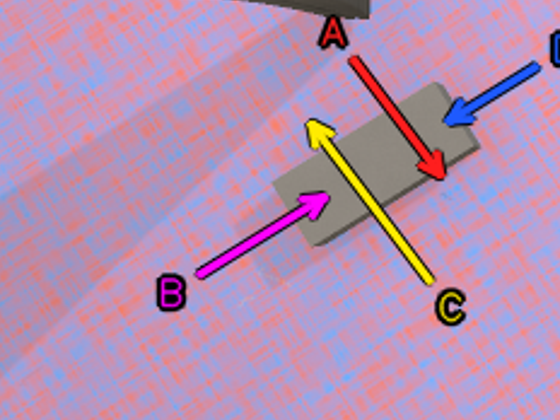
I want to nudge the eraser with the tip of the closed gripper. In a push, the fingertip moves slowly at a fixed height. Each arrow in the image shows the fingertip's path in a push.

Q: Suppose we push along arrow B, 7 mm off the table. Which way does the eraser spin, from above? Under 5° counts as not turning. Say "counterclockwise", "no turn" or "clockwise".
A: no turn

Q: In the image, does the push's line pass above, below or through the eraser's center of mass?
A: Through it

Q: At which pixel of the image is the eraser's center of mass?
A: [378, 164]

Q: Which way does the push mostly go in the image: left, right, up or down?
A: right
